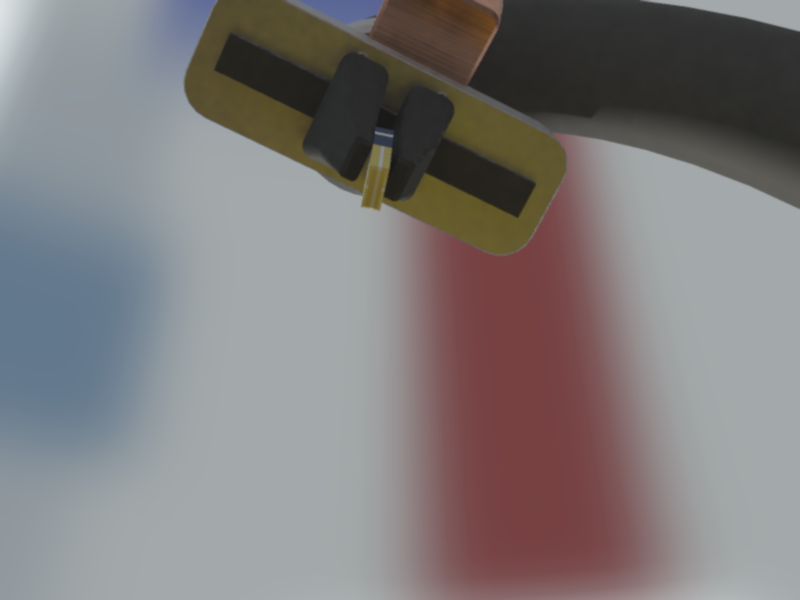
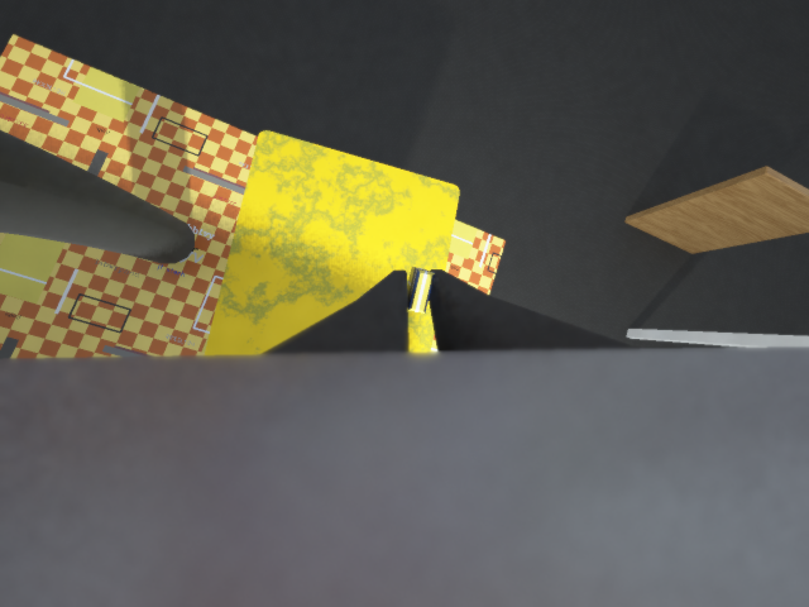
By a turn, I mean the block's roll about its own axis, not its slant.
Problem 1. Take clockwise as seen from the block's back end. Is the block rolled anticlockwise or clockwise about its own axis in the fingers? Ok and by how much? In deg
clockwise, 14°
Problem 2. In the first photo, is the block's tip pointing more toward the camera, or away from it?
toward
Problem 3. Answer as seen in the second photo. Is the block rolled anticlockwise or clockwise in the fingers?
clockwise
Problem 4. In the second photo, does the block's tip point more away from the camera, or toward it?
away
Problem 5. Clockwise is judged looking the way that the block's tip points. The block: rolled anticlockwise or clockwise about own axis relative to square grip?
clockwise
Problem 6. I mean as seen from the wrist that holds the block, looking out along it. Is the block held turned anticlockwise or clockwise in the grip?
clockwise
